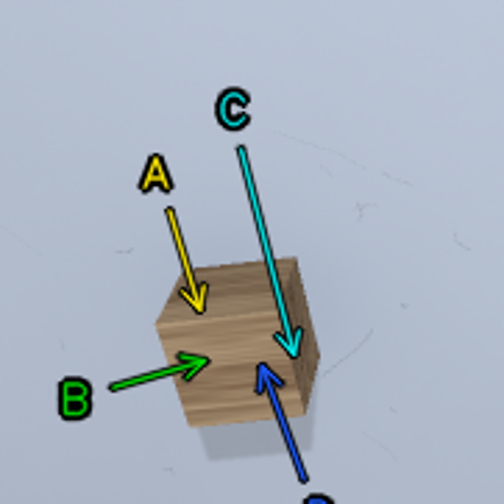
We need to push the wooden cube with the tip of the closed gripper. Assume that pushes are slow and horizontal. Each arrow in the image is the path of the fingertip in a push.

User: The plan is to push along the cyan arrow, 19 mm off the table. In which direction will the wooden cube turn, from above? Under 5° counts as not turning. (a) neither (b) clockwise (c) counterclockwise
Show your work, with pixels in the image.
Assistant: The push goes from (240, 148) to (293, 354).
In the image, it goes mostly down.
The center of mass is at (243, 341). Projected to the push's height, it's at (236, 359).
The push's line passes right of the center of mass.
Pushing down, right of the center of mass, turns it clockwise.
Answer: b
